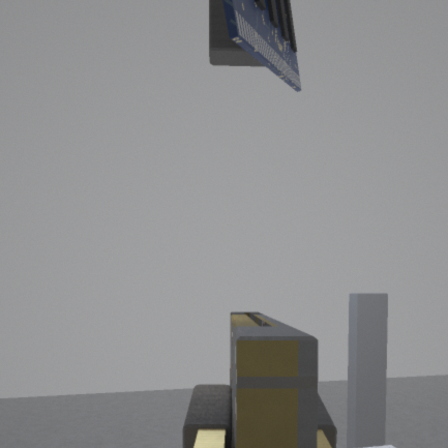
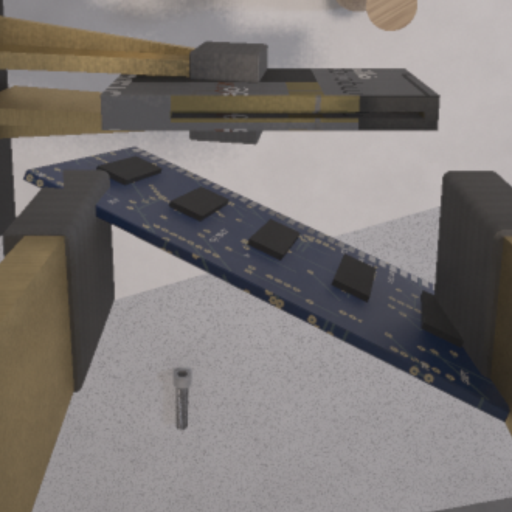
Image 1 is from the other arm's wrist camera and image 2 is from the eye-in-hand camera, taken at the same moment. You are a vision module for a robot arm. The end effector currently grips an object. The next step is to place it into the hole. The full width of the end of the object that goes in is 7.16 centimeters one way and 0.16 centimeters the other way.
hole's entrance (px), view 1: (253, 317)
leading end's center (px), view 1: (276, 73)
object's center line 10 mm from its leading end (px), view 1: (269, 26)
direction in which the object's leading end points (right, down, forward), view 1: [0.20, 0.93, 0.30]
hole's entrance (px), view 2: (297, 115)
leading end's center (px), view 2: (293, 223)
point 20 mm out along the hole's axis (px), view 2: (303, 136)
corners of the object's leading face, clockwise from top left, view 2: (142, 148), (471, 301), (467, 309), (139, 156)
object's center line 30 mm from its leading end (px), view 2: (254, 267)
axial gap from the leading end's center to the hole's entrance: 59.9 mm
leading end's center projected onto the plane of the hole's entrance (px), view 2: (277, 132)
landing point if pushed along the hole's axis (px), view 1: (275, 318)
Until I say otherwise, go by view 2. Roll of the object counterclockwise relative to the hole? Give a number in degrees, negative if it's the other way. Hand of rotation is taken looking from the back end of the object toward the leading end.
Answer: -20.0
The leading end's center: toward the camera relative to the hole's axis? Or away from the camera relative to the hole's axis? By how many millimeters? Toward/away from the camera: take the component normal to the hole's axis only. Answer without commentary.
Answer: away, 3.7 mm
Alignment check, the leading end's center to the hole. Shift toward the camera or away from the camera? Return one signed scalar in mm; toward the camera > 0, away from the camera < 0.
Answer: +3.7
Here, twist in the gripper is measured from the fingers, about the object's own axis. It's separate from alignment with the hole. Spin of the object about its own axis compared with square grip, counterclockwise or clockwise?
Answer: clockwise
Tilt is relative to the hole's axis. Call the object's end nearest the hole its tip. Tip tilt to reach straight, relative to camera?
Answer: 15.8° toward the camera.
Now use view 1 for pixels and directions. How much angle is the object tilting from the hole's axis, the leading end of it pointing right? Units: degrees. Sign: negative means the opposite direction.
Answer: +10.8
